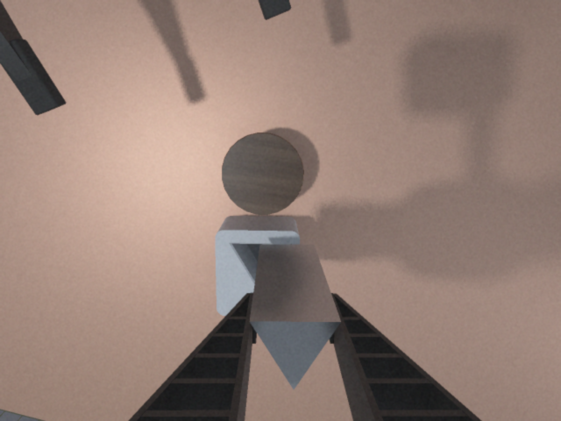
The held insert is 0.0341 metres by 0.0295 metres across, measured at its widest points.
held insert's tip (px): [286, 259]
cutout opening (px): [260, 260]
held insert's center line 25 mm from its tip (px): [288, 274]
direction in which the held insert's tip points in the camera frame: [-0.01, -0.22, 0.98]
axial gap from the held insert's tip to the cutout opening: 13.4 mm
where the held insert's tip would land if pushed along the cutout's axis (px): [286, 252]
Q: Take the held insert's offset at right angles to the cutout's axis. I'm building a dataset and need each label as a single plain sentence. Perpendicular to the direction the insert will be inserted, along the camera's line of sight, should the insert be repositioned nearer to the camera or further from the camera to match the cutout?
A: It should be repositioned further from the camera.
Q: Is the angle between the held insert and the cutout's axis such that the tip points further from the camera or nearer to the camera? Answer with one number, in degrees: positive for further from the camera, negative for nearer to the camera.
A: 0
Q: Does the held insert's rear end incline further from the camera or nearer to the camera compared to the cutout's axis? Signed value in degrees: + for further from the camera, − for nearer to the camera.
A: 0
